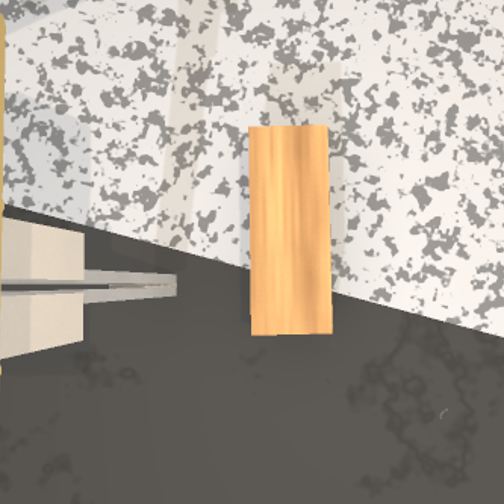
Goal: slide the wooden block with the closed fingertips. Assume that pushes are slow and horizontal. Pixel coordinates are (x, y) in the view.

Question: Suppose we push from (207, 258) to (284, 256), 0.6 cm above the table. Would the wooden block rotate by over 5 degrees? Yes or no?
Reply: Yes
